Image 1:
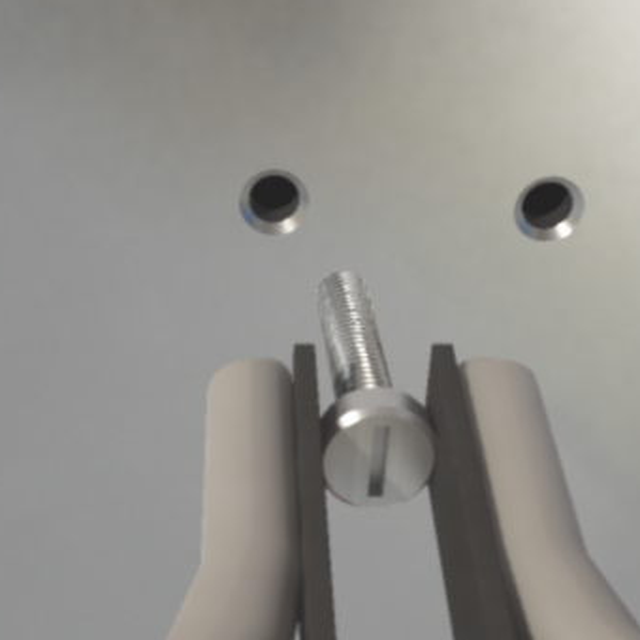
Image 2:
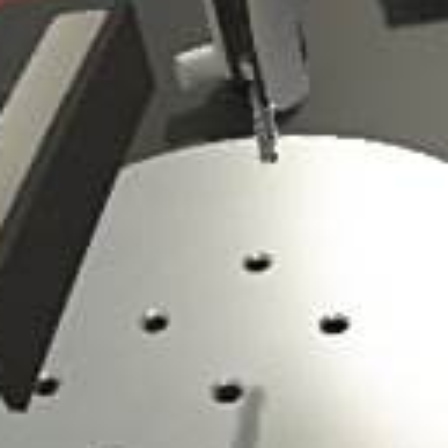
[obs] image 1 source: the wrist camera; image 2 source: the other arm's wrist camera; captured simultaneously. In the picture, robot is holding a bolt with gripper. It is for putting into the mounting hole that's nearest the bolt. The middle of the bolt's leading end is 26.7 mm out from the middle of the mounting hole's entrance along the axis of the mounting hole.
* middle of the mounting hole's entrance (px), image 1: [274, 202]
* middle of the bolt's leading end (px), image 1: [341, 292]
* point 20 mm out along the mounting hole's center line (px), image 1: [278, 300]
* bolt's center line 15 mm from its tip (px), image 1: [363, 391]
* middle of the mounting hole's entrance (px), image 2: [257, 262]
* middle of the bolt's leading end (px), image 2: [268, 160]
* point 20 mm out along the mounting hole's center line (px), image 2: [243, 186]
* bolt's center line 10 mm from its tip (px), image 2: [264, 118]
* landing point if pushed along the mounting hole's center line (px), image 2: [285, 263]
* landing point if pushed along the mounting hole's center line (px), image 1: [323, 161]
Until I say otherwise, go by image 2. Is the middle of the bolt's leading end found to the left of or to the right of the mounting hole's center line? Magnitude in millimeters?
right, 5.9 mm
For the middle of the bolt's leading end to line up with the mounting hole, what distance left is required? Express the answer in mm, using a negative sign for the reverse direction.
5.9
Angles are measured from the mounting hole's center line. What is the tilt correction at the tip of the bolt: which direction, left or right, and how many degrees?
Right, 2.1°
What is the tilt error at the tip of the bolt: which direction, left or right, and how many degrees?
Left, 2.1°
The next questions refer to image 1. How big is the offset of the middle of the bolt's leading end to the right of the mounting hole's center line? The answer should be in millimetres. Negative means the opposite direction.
5.0
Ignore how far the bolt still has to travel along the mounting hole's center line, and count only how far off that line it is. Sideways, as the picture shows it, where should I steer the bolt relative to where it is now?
Further left
